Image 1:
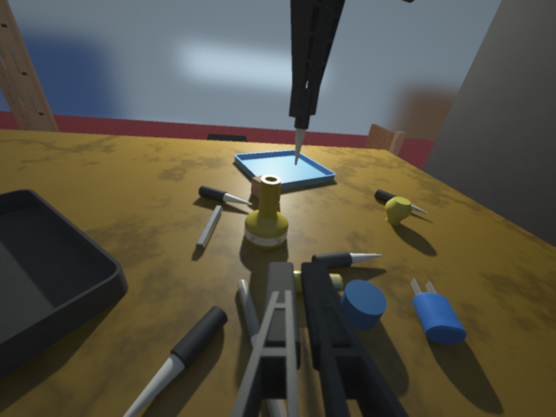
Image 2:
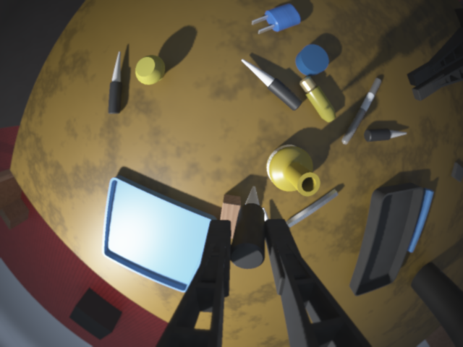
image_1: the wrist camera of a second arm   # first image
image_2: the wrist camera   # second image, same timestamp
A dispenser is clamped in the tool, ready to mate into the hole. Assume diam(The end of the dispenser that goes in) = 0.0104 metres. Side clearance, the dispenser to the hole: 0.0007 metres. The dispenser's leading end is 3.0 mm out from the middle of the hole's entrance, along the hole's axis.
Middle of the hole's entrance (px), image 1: [271, 179]
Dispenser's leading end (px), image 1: [295, 165]
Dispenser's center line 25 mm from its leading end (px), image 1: [299, 140]
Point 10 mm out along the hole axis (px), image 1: [272, 169]
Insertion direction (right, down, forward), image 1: [-0.11, 0.84, 0.53]
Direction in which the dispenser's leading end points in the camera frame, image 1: [-0.11, 0.91, 0.40]
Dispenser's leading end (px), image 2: [253, 187]
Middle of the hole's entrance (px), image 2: [308, 184]
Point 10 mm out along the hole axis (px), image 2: [313, 188]
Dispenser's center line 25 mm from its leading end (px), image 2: [252, 204]
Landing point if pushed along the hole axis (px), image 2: [253, 186]
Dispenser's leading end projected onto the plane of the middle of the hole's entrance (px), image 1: [295, 167]
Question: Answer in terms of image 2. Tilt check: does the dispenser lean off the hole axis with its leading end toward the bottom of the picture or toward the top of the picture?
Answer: Up
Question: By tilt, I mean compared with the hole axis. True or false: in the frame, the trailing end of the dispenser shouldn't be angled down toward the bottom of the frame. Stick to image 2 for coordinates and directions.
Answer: True
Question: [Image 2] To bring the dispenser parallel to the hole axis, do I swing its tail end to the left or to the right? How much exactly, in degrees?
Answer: 7° right
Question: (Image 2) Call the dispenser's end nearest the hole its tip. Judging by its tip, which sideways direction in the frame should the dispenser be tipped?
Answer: Left
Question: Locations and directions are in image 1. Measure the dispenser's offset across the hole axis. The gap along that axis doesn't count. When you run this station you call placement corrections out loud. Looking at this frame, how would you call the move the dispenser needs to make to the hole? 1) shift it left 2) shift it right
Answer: 1
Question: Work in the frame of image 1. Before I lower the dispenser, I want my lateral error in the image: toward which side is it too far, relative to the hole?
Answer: The right.
